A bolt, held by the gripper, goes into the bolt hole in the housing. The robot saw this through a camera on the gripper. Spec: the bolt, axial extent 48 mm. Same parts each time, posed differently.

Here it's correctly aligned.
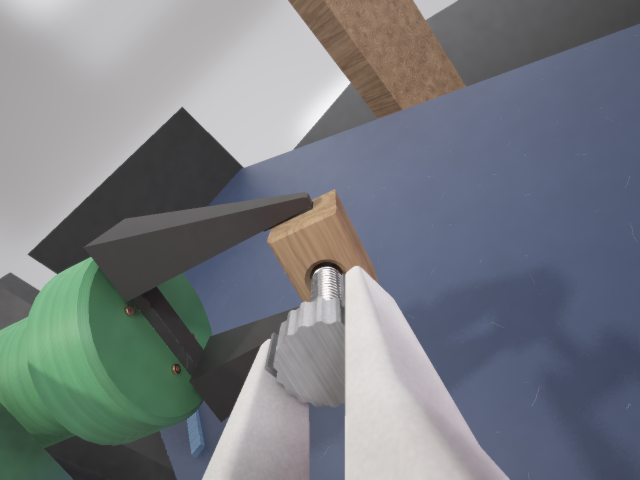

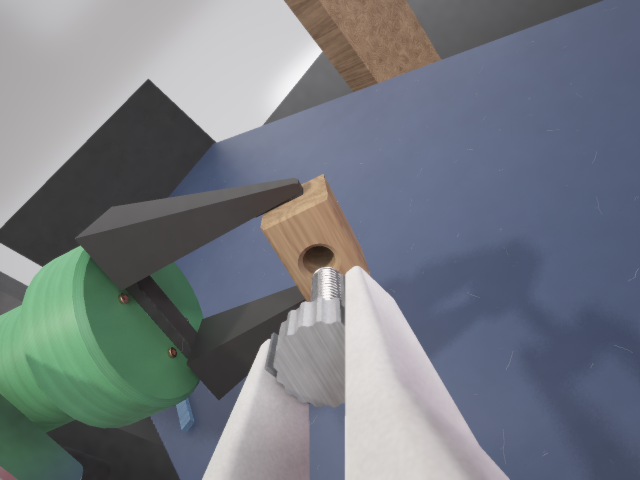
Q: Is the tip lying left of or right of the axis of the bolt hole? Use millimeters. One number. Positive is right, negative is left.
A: 2
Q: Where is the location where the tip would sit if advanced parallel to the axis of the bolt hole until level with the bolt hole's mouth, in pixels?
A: [325, 268]

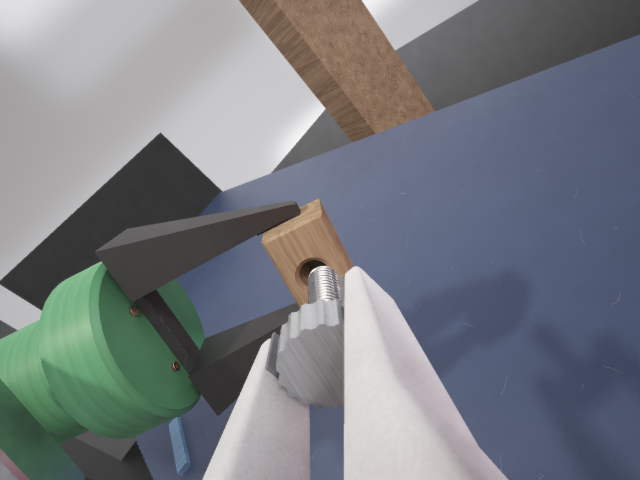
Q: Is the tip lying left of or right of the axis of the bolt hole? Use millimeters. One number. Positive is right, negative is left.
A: 3
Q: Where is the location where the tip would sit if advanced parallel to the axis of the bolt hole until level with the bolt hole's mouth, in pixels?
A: [320, 259]

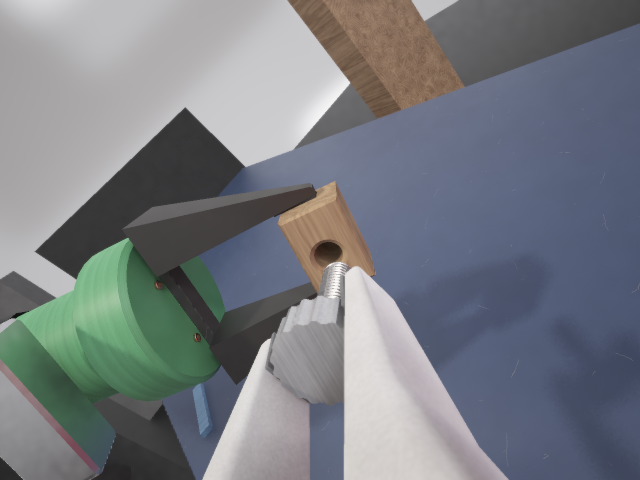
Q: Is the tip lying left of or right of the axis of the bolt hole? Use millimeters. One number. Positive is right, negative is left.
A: 4
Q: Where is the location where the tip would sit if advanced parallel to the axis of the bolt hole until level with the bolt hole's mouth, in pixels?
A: [336, 246]

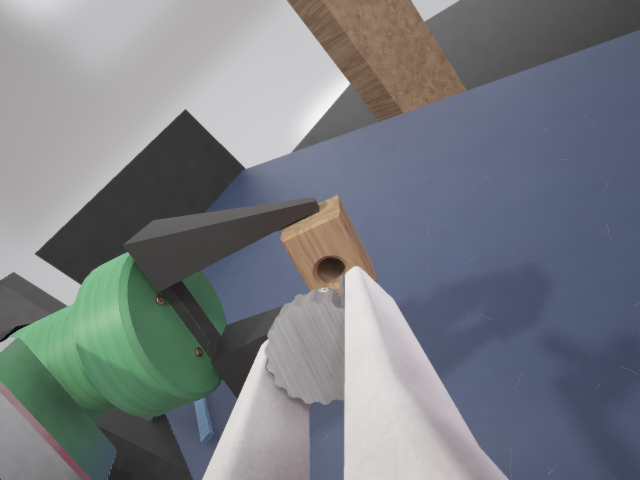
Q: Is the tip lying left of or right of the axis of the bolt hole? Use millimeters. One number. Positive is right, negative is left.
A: -2
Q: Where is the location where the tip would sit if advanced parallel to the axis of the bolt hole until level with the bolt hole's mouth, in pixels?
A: [326, 273]

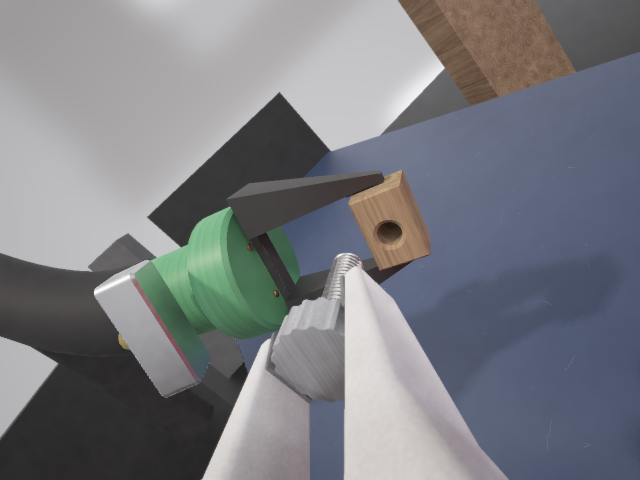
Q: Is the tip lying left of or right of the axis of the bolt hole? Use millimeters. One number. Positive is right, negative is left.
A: -14
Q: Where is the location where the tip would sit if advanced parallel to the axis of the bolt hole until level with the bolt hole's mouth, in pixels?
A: [367, 210]
